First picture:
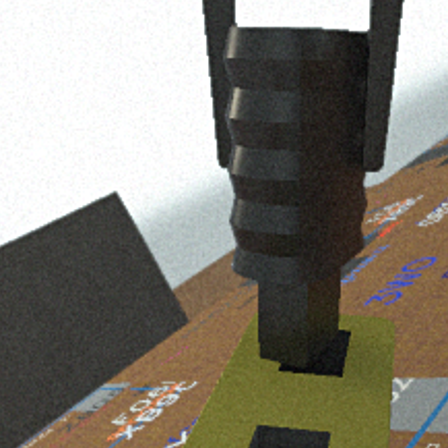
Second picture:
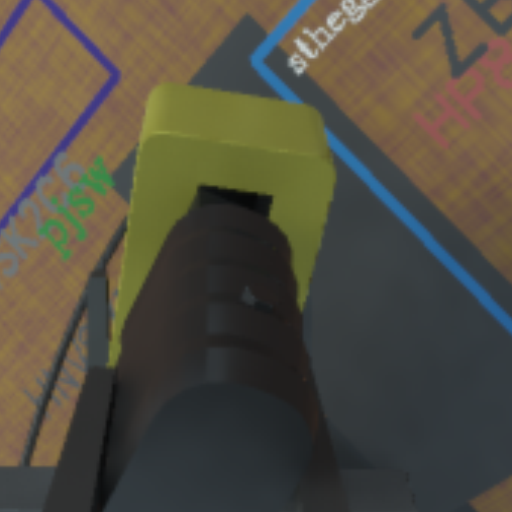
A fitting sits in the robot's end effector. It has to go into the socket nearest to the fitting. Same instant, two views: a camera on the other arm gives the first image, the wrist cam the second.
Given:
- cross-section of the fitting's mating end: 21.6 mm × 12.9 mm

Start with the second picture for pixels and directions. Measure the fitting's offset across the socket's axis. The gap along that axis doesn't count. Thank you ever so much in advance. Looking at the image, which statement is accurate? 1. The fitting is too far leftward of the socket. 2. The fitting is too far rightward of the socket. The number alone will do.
1
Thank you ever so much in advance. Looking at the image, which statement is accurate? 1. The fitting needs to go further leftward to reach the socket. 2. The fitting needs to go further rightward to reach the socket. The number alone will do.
2
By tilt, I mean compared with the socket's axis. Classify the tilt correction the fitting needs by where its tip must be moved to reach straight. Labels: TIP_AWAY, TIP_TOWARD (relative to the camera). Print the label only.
TIP_TOWARD
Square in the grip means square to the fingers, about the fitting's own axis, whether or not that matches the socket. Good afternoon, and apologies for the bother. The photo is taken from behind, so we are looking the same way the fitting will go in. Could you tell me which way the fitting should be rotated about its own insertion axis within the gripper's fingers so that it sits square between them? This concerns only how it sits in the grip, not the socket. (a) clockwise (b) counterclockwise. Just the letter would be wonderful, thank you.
b
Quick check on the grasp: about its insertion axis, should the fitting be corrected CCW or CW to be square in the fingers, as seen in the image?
CCW
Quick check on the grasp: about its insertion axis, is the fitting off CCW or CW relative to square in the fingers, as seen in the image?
CW
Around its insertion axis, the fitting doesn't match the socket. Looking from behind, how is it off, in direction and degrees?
Clockwise by 15.2°
